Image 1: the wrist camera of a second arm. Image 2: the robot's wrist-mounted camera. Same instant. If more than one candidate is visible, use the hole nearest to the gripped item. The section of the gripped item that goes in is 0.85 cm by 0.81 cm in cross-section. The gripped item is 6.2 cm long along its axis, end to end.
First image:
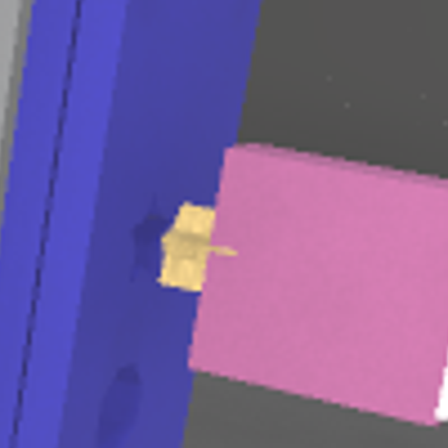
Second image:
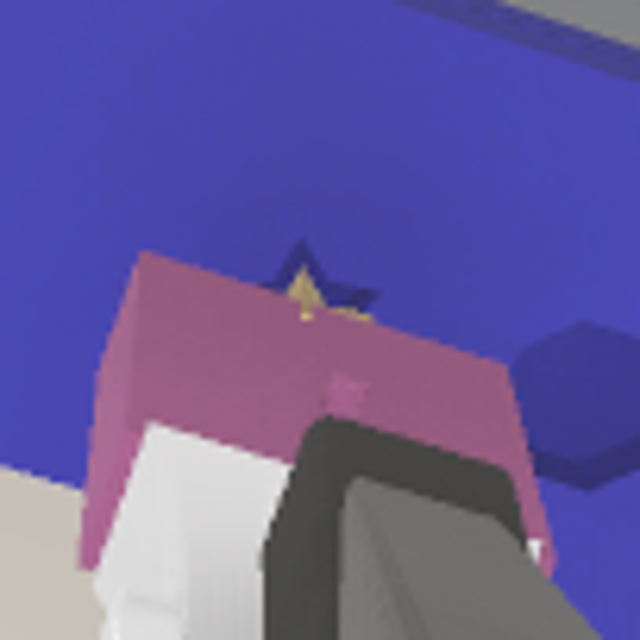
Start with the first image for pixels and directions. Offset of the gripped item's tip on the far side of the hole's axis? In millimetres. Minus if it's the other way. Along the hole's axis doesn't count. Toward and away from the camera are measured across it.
0.0
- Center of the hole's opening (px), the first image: [148, 240]
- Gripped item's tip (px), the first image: [174, 246]
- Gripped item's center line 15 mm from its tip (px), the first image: [309, 274]
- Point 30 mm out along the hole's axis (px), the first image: [422, 299]
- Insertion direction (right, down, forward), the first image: [-0.85, -0.28, 0.44]
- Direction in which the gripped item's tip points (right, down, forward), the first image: [-0.85, -0.28, 0.44]
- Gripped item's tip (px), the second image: [301, 334]
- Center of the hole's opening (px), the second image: [300, 317]
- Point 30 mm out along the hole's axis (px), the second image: [314, 522]
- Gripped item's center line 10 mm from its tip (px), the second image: [305, 397]
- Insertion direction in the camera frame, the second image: [-0.06, -0.25, 0.97]
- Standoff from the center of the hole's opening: 3.1 mm
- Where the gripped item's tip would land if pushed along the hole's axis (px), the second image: [300, 317]
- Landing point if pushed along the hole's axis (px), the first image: [148, 240]
